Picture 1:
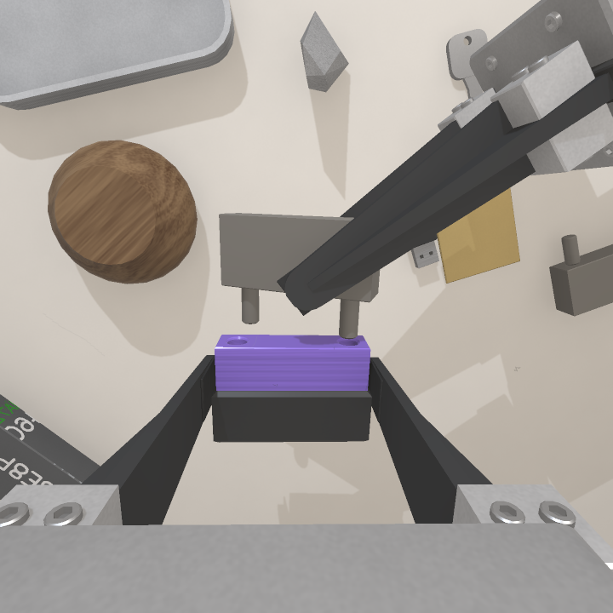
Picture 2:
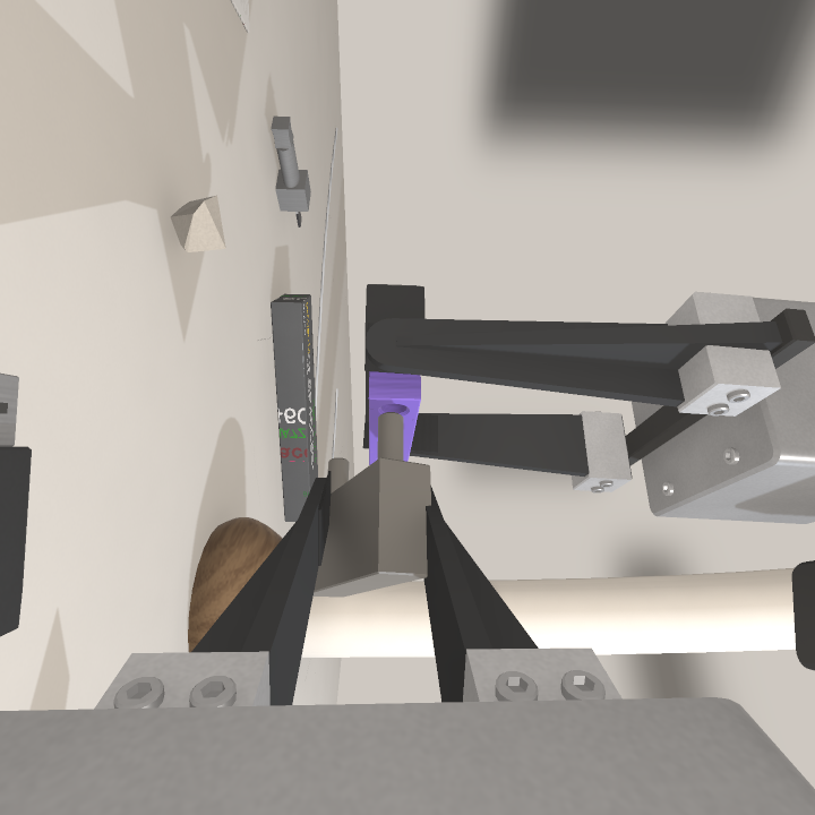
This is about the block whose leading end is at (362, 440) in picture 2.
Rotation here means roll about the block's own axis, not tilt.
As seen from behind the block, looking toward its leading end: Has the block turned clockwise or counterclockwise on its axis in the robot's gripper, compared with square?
Clockwise

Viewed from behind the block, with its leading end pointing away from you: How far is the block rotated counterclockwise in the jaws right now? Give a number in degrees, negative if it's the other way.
-23
